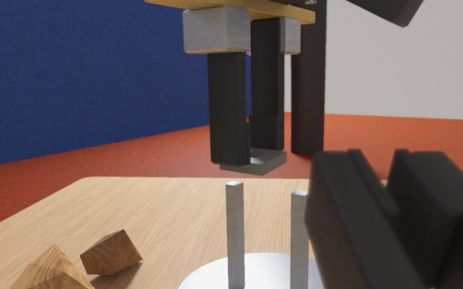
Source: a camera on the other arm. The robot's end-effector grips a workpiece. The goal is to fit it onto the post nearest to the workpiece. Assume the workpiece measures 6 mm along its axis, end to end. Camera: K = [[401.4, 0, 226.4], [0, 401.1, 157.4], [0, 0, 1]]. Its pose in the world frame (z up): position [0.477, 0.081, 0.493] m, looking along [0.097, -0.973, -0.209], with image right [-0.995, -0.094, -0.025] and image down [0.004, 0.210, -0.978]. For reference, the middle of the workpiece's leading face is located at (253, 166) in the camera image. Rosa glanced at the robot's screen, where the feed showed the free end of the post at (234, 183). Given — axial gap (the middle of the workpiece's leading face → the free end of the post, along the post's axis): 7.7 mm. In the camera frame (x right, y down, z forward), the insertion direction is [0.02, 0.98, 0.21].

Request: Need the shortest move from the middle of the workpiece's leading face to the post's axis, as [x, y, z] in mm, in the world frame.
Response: [9.2, 2.7, 0.0]
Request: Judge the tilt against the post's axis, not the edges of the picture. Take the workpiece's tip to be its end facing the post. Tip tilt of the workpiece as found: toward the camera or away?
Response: As found, the tip is tilted 3° away from the camera.
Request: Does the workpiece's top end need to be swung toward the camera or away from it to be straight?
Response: The top end needs to be swung away from the camera.
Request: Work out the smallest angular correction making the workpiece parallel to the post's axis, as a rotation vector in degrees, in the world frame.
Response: [3, -1, 0]
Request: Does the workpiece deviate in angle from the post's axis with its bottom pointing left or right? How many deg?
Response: right, 2 degrees
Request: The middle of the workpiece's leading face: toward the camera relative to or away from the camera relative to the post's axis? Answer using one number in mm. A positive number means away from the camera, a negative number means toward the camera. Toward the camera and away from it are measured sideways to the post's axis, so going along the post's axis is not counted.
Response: 2
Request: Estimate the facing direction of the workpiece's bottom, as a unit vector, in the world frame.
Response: [-0.03, -0.06, -1.00]
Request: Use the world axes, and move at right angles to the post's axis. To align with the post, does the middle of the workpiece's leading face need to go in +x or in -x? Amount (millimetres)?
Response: +x, 9 mm
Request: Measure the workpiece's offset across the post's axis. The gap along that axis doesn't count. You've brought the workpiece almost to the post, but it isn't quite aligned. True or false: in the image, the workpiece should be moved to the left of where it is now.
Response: True
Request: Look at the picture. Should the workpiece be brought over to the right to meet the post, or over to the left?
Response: left
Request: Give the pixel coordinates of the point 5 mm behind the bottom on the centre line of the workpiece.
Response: (253, 156)
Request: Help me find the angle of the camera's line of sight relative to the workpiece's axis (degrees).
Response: 73 degrees
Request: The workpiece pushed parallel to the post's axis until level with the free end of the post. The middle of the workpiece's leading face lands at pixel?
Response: (253, 181)
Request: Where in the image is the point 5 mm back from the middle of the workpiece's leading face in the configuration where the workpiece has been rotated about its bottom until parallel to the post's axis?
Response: (253, 155)
